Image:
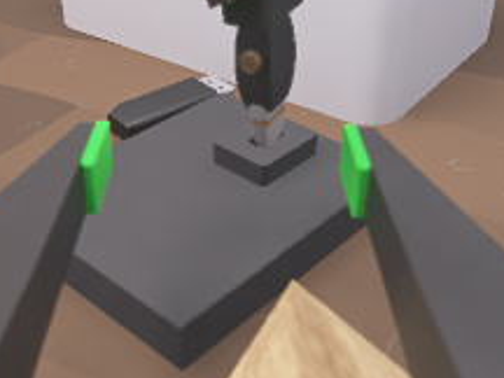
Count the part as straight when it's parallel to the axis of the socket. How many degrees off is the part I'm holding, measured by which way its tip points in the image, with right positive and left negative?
3°
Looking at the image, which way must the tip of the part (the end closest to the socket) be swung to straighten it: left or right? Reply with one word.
left
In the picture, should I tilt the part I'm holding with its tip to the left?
Yes
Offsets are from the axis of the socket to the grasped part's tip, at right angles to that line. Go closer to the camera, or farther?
Farther.
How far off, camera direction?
34.4 mm too close to the camera.
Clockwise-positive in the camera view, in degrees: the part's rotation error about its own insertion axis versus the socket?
-13°
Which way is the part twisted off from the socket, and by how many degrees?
Counterclockwise, 13°
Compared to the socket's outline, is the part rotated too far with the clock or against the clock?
against
